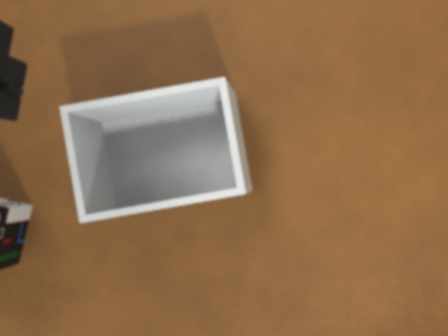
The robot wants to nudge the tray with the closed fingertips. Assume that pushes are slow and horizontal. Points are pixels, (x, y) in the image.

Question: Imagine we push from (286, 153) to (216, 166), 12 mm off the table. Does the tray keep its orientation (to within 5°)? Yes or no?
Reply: No
